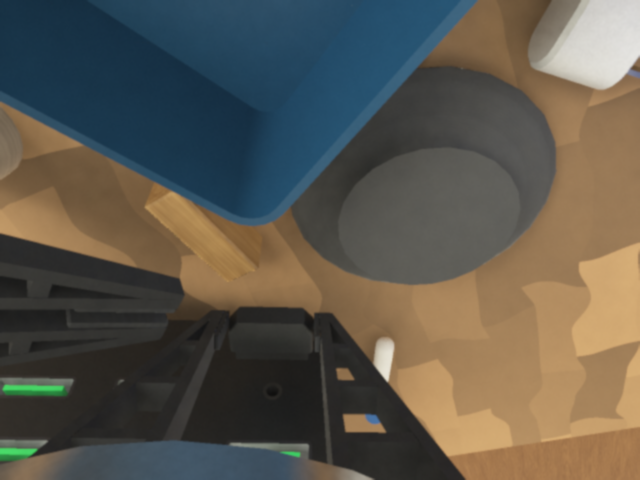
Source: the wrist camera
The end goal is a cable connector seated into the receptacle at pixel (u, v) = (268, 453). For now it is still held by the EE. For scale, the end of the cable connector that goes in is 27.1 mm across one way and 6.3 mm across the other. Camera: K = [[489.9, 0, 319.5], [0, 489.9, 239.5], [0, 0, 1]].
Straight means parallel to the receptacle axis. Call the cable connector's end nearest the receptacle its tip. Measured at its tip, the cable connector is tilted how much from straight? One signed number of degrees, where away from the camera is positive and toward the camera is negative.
+4°
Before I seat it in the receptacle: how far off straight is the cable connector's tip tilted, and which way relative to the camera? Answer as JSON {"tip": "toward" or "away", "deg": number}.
{"tip": "away", "deg": 4}
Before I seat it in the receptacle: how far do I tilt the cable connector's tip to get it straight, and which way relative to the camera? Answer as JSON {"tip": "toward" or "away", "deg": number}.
{"tip": "toward", "deg": 4}
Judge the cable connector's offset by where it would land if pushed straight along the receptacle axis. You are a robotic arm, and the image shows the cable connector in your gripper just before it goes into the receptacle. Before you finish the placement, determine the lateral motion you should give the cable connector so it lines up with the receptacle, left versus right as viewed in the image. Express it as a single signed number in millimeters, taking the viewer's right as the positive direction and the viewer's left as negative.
-3 mm
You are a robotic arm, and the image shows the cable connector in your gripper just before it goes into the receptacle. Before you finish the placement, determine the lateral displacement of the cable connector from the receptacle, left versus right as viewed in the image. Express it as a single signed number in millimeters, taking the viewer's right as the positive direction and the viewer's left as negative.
+3 mm
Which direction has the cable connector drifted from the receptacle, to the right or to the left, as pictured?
It has drifted to the right.
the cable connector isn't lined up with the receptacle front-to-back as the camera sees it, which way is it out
back, away from the camera
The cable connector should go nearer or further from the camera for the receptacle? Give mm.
Nearer, 34 mm.
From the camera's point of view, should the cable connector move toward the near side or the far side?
Toward the near side.
